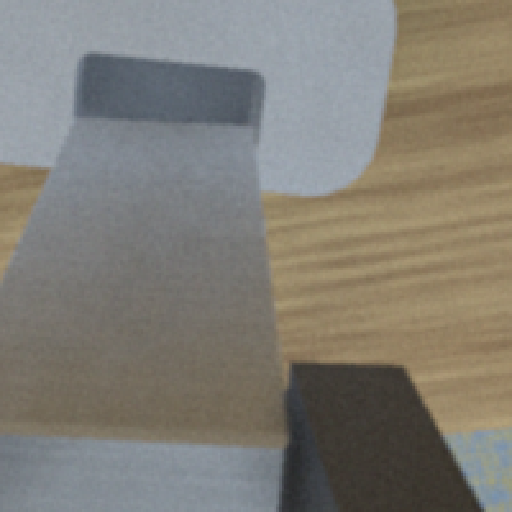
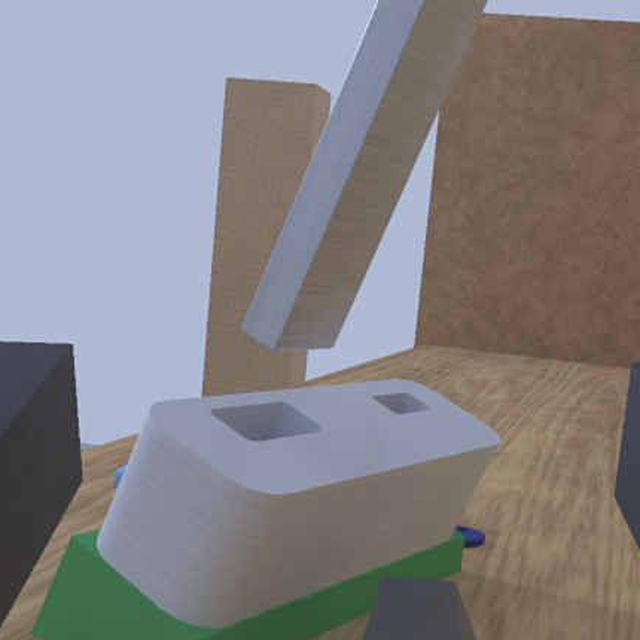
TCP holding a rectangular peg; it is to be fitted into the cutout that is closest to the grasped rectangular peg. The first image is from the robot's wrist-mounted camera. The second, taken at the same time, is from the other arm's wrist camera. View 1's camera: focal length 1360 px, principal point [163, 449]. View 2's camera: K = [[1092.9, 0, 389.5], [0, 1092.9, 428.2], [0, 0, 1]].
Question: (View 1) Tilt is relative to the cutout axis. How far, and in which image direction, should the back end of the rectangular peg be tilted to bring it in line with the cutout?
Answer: 1.8° to the right
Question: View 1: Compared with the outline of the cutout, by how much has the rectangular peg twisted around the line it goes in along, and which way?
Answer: Anticlockwise, 3.7°.
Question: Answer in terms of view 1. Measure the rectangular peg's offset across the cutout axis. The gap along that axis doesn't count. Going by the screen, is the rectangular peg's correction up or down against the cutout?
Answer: The correction is up on the screen.
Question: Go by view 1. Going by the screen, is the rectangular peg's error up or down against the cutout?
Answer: The error is down on the screen.
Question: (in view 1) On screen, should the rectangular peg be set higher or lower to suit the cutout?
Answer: higher
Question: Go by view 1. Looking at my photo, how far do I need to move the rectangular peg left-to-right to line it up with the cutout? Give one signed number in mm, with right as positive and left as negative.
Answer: +1.1 mm
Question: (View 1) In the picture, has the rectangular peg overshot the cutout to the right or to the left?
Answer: It has overshot to the left.
